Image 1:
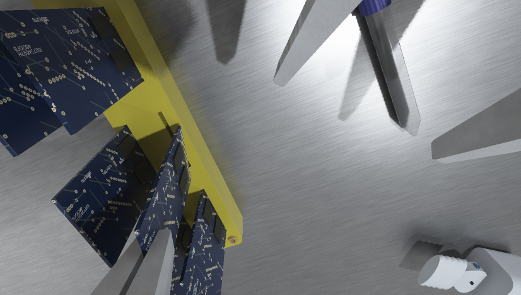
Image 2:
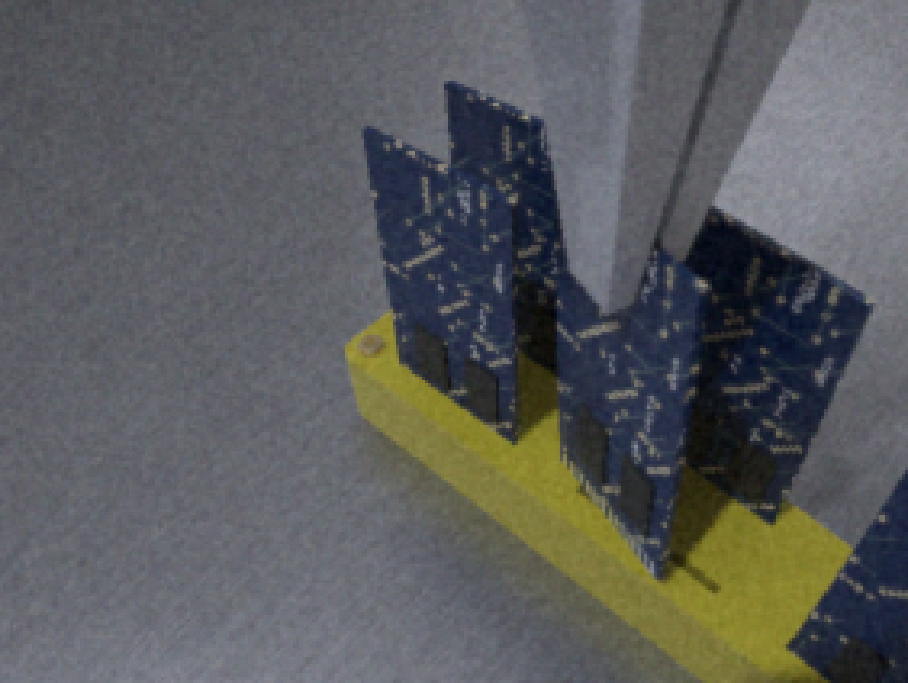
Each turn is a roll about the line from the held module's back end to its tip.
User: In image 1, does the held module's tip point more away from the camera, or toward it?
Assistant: away
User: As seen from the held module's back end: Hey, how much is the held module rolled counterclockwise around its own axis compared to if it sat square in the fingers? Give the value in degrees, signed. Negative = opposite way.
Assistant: 1
